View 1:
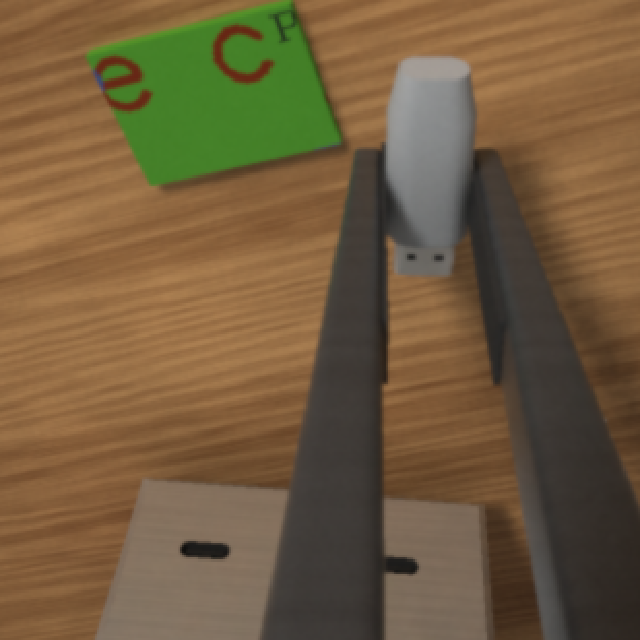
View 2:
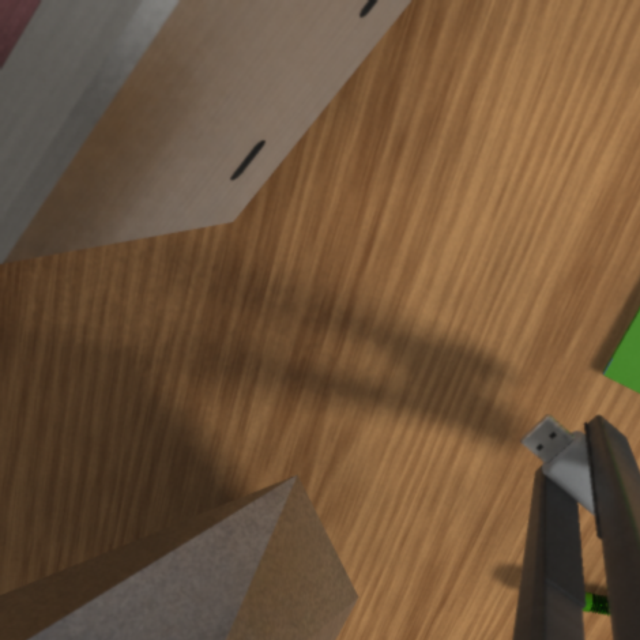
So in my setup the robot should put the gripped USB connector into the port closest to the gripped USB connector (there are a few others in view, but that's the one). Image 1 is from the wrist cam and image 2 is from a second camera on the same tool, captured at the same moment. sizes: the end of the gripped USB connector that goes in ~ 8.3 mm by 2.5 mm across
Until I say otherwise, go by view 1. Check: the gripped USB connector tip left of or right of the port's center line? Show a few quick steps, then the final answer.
Tip at (423, 270), port at (393, 565)
Gap along the axis ≈ 66.0 mm
Pushed straight in, it lands at (388, 559)
Its miss has a component of 5.4 px left
Scale that way ≈ 5.76 px/mm
Offset = 5.4 / 5.76 = 0.9 mm
Answer: Left
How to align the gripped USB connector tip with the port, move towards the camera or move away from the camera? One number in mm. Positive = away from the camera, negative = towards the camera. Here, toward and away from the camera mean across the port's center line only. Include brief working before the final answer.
View 1: tip at (423, 270), port at (393, 565)
View 2: tip at (534, 427), port at (247, 160)
Let g be the gap along the axis, d the offset away from view 1's camera, and s the offset to the right in view 1
s ≈ -0.9 mm
In view 1 it looks 36.3 mm out along the axis: 0.54 g + 0.84 d = 36.3
In view 2 it looks 63.0 mm out along the axis: 0.95 g + 0.3 d + 0.08 s = 63.0
Solving: g = 66.2 mm, d = 0.7 mm
Answer: -0.7
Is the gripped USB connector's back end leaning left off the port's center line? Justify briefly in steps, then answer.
Tip at (423, 270)
30 mm back along its center line: (433, 79)
If it were straight, that would be at (446, 79)
The difference has a component of 12.8 px left
At about 8.31 px/mm, that's 12.8 / 8.31 = 1.5 mm
Its back end leans asin(1.5 / 30) = 3° that way, so its tip points right
Answer: Yes
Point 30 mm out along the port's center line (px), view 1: (407, 450)
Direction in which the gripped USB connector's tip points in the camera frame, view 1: [-0.01, 0.86, 0.51]
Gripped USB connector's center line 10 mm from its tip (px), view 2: (571, 459)
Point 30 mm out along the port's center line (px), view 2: (388, 295)
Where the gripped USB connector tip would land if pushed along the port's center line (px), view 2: (253, 156)
